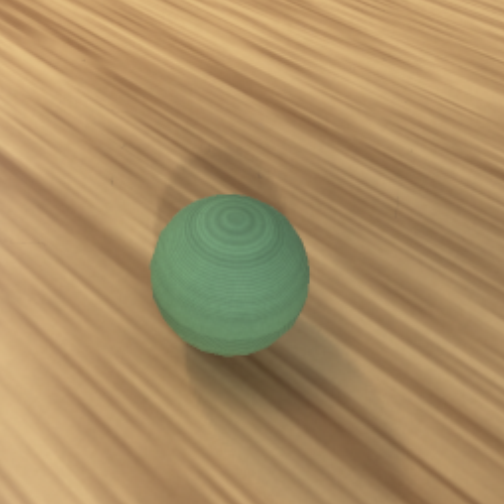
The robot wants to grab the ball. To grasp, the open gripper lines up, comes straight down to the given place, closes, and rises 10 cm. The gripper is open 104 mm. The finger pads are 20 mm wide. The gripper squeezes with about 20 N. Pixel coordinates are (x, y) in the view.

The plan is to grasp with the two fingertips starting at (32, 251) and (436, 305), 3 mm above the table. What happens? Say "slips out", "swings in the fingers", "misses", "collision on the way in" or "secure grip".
secure grip
